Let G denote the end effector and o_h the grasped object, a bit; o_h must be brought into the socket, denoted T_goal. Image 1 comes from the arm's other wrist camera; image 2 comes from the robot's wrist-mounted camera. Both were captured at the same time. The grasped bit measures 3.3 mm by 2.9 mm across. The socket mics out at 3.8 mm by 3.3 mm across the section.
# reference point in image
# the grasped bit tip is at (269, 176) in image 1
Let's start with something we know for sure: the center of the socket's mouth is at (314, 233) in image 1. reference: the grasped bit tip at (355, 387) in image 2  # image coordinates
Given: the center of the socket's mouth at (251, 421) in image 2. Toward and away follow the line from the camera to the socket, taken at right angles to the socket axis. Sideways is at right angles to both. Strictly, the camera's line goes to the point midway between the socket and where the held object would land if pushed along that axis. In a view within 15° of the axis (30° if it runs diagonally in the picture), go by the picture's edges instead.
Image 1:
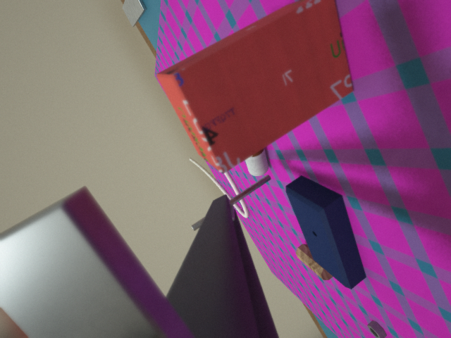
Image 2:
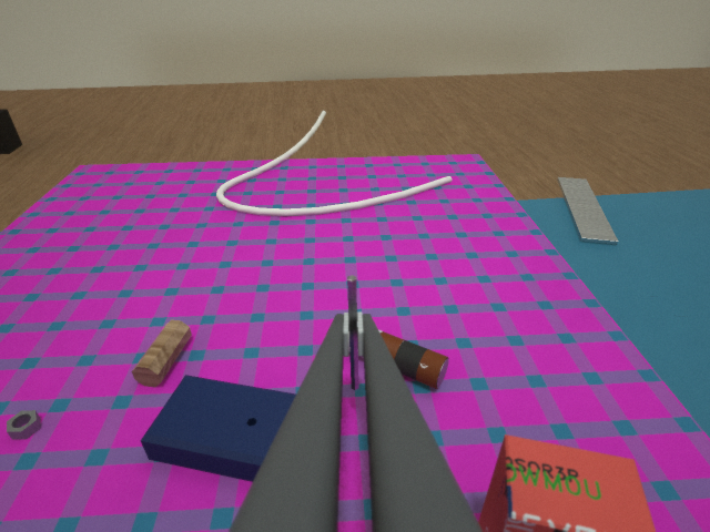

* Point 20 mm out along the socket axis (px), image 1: (285, 255)
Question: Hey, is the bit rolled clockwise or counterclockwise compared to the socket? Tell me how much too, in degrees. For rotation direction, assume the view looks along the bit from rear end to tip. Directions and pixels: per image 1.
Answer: Can't tell exactly from this view: probably between 7.0 degrees counterclockwise and 42.0 degrees counterclockwise. A closer look or another angle would help.
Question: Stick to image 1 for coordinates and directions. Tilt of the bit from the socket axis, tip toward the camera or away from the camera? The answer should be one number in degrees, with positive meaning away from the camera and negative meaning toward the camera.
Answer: -1.7
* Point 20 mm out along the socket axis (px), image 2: (243, 384)
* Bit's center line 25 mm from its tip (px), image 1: (232, 201)
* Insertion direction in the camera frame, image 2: [0.01, 0.82, 0.57]
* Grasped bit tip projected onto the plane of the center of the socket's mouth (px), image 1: (274, 173)
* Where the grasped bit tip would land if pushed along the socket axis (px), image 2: (355, 392)
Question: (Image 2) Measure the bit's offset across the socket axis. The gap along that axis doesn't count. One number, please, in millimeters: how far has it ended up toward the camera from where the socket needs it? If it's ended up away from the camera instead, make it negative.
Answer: -6 mm
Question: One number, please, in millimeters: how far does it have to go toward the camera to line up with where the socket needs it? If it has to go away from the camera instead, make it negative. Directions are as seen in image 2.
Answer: +6 mm
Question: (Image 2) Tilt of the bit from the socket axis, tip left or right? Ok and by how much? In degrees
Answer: 0.7 degrees right
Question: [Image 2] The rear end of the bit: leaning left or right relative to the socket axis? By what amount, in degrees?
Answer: 0.7 degrees left
